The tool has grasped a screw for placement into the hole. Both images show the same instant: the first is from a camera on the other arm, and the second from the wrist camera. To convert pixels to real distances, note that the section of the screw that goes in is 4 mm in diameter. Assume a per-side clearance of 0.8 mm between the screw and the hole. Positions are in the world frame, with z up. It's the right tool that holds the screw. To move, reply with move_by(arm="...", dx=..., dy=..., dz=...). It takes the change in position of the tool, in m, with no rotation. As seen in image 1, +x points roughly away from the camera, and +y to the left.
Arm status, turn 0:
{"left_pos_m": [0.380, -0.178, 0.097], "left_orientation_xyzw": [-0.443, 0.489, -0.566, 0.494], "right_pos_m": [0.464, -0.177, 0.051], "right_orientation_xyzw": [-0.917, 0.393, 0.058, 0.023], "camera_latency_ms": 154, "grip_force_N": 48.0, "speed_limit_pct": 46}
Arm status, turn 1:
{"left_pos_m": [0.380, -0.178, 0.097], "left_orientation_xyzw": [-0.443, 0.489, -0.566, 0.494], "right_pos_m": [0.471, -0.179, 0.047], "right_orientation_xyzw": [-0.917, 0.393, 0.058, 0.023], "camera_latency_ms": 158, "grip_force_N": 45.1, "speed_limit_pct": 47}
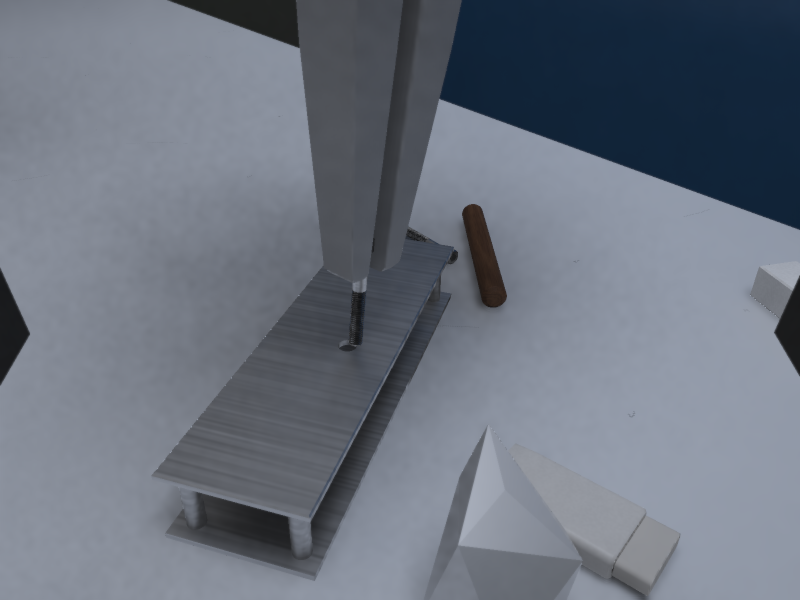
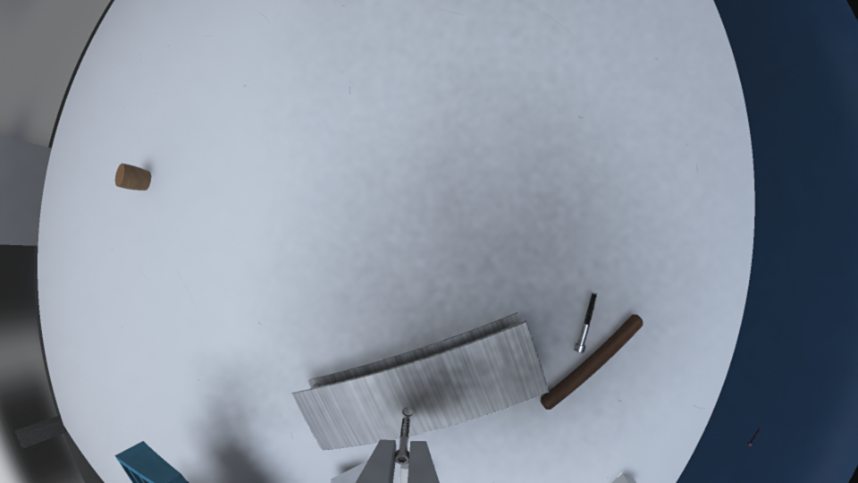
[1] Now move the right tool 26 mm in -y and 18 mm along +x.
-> move_by(arm="right", dx=0.018, dy=-0.026, dz=0.000)
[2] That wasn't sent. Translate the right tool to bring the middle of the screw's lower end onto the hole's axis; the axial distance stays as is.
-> move_by(arm="right", dx=0.003, dy=0.002, dz=0.000)
